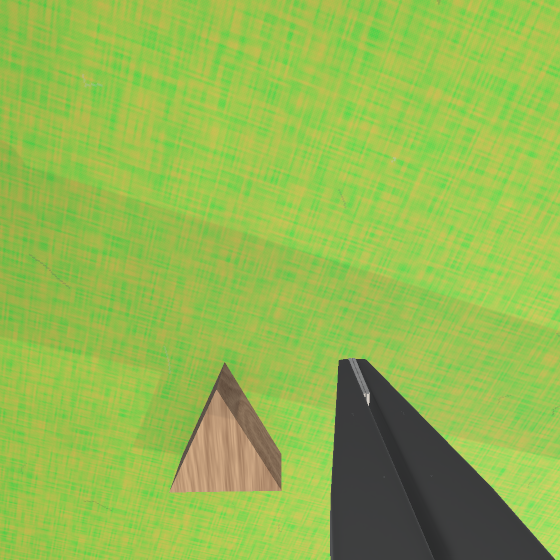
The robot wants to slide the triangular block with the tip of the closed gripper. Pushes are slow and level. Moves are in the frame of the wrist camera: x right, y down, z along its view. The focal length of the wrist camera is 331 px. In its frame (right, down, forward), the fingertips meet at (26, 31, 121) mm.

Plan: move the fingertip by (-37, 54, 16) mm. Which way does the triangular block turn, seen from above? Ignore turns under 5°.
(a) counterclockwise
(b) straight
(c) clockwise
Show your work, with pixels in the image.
The push goes from (351, 364) to (253, 483).
In the image, it goes mostly down.
The center of mass is at (226, 441). Projected to the push's height, it's at (224, 451).
The push's line passes right of the center of mass.
Pushing down, right of the center of mass, turns it clockwise.
Answer: c

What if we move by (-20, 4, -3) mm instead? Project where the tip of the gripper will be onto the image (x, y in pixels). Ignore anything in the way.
(296, 376)

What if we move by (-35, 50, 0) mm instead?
(255, 502)
